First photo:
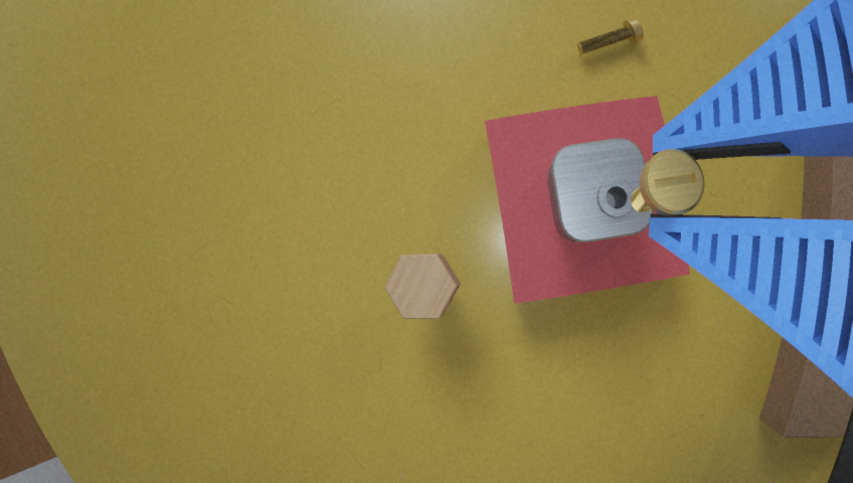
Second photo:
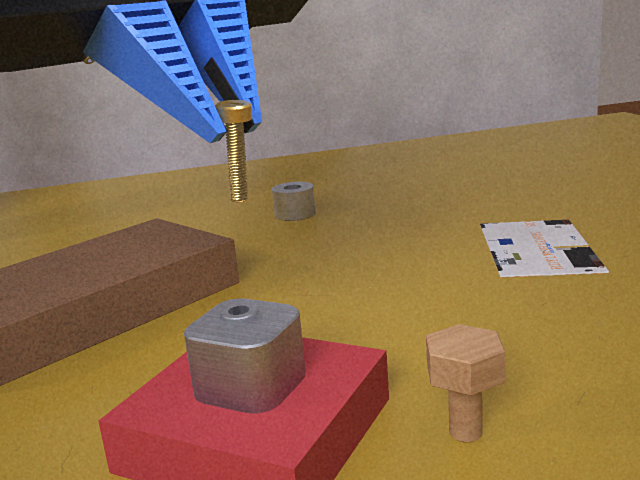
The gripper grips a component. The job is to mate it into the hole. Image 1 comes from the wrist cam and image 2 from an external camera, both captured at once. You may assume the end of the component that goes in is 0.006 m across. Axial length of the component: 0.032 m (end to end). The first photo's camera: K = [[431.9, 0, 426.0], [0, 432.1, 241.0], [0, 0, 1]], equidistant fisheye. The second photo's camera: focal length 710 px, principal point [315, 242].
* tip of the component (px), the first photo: [641, 200]
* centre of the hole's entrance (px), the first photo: [616, 197]
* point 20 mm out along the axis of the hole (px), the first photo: [632, 191]
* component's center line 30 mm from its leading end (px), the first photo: [673, 182]
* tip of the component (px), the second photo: [239, 199]
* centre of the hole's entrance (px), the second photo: [238, 310]
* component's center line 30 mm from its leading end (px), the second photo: [233, 108]
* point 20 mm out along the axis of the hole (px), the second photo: [231, 255]
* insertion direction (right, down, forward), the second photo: [0.08, 0.94, 0.33]
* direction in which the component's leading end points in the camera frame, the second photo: [0.02, 0.92, 0.40]
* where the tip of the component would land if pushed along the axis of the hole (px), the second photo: [252, 306]
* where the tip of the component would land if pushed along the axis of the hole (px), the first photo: [609, 210]

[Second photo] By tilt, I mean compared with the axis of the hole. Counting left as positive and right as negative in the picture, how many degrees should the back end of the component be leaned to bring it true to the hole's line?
3°

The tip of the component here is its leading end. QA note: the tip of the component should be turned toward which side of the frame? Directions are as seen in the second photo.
Right

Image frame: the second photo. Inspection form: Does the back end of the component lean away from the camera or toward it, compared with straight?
The back end leans 4° toward the camera.

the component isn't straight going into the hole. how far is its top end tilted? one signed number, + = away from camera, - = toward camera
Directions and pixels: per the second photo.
-4°

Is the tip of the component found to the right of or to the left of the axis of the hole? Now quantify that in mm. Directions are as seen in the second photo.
right, 4.9 mm

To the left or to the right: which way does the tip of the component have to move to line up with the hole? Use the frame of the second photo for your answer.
left

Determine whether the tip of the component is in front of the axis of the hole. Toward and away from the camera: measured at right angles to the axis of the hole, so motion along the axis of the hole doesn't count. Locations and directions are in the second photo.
no

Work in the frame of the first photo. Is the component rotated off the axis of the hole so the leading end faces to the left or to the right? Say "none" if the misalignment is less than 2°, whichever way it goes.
right

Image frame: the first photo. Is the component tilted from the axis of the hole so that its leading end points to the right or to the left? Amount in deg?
right, 5°
